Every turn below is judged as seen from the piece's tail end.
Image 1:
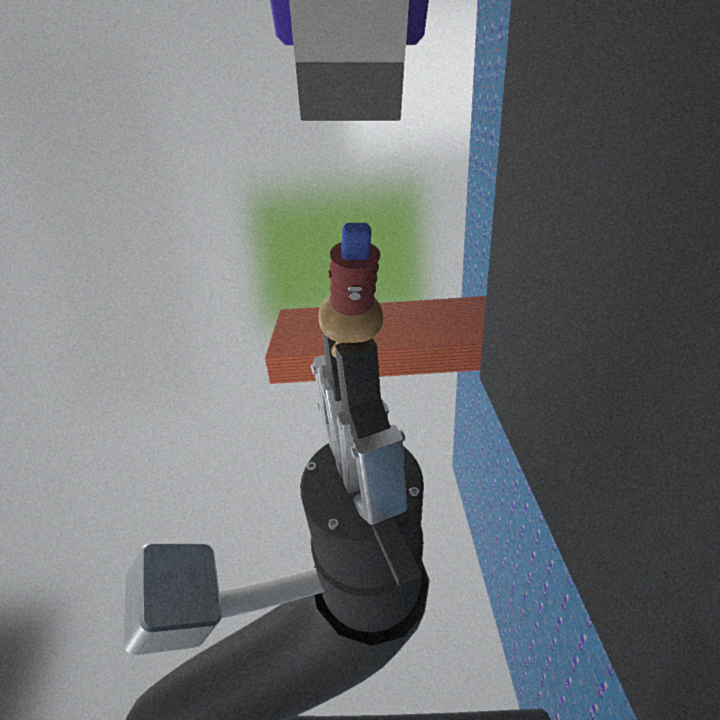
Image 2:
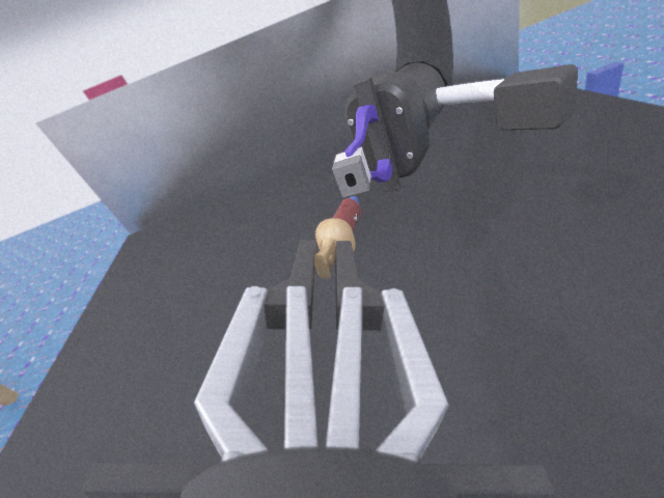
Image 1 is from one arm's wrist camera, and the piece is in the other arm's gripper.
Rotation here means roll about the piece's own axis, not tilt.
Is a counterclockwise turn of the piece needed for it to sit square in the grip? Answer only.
No

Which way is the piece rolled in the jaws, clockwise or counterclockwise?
Counterclockwise
